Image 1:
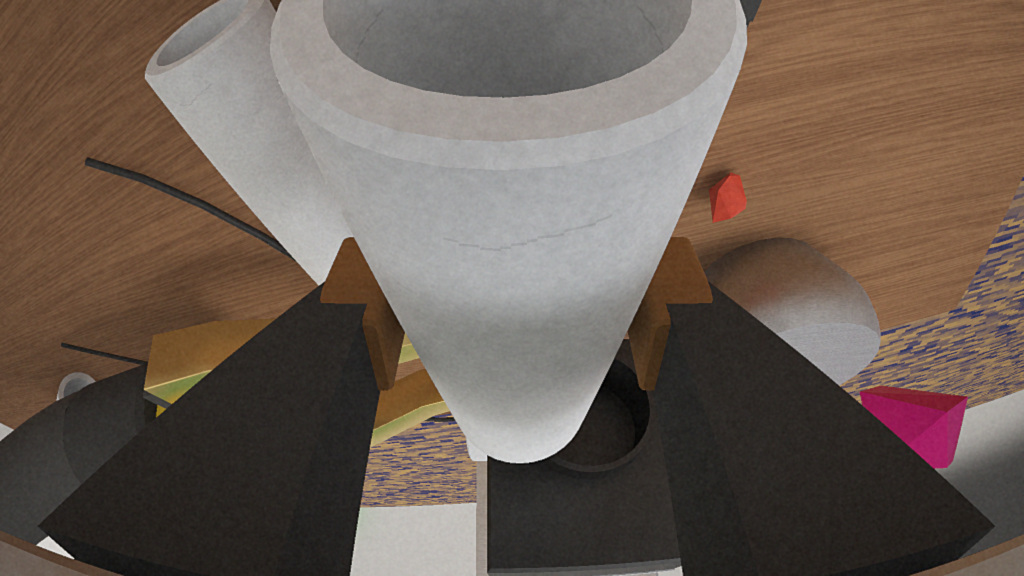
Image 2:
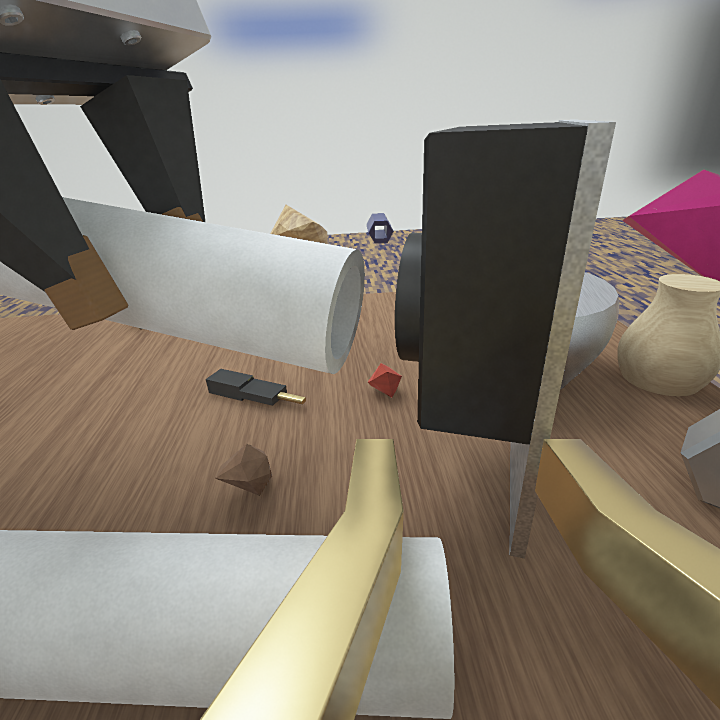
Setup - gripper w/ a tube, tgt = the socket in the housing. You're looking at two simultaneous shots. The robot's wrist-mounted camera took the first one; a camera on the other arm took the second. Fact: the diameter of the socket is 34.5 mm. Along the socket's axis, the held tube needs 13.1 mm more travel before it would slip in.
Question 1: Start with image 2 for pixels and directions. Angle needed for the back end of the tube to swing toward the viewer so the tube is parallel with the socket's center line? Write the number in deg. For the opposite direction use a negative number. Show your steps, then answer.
Tip at (346, 313)
50 mm back along its center line: (185, 279)
If it were straight, that would be at (191, 301)
The difference has a component of 7.4 px toward the viewer
At about 2.22 px/mm, that's 7.4 / 2.22 = 3.3 mm
Its back end leans asin(3.3 / 50) = 4° that way, so its tip points away from the viewer
Answer: -4

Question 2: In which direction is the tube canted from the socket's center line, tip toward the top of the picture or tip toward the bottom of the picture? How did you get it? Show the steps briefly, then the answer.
Tip at (346, 313)
50 mm back along its center line: (185, 279)
If it were straight, that would be at (191, 301)
The difference has a component of 21.3 px toward the top of the picture
At about 3.38 px/mm, that's 21.3 / 3.38 = 6.3 mm
Its back end leans asin(6.3 / 50) = 7° that way, so its tip points toward the bottom of the picture
Answer: Down

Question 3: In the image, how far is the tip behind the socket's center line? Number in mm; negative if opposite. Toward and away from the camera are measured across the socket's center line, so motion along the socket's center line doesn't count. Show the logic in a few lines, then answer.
Image 2: tip at (346, 313), socket at (408, 297)
Image 1: tip at (519, 397), socket at (589, 406)
Let g be the gap along the axis, d the offset away from image 2's camera, and s the offset downward in image 2
s ≈ 5.6 mm
In image 2 it looks 16.3 mm out along the axis: 0.98 g - 0.18 d = 16.3
In image 1 it looks -17.7 mm across the axis (right is positive): 0.73 d - 0.68 s = -17.7
Solving: g = 13.1 mm, d = -19.0 mm
Answer: -19.0
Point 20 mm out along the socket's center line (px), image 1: (599, 377)
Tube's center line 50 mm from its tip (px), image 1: (517, 325)
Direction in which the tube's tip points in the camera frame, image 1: [0.01, 0.44, 0.90]
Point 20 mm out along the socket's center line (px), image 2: (346, 293)
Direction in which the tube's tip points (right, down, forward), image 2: [0.96, 0.22, -0.19]
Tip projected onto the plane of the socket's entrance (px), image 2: (393, 316)
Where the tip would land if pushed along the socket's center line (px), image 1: (519, 414)

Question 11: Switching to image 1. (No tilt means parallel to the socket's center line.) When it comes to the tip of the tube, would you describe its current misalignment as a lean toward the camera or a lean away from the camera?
Away

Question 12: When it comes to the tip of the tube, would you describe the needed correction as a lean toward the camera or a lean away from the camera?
Toward
